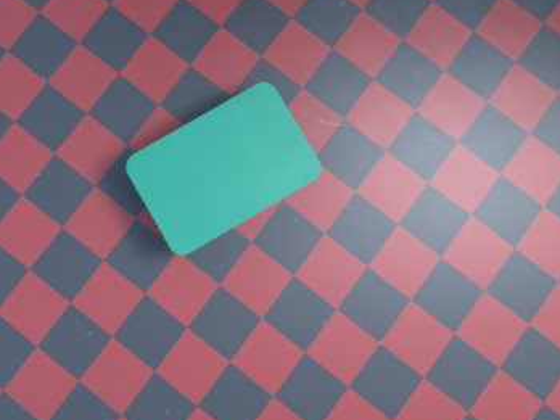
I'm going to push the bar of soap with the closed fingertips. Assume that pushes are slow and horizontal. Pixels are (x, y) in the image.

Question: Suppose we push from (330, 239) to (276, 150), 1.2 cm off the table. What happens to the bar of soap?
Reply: It slides, and turns counterclockwise by about 35° (seen from above).

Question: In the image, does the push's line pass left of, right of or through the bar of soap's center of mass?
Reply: Right of it

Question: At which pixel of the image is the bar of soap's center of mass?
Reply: (220, 168)

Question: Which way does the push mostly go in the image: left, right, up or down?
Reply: up
